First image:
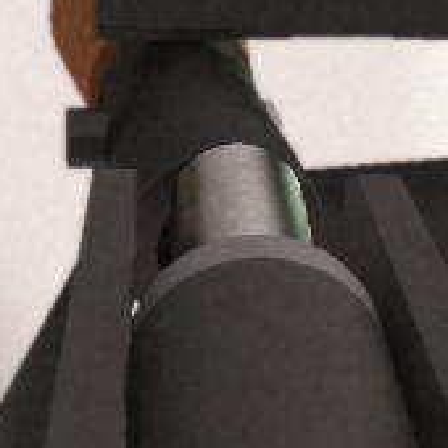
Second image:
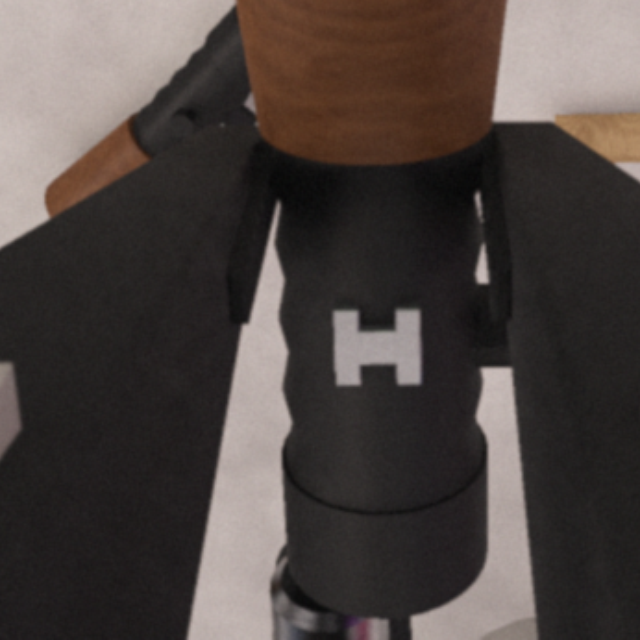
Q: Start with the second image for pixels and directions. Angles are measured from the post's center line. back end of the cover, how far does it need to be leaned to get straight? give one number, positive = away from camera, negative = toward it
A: -6°

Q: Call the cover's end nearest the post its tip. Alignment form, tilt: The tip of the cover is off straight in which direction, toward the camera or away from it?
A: The tip is off straight by 6° toward the camera.

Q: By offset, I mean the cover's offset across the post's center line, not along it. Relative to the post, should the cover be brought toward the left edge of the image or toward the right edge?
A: It should be brought toward the left edge.
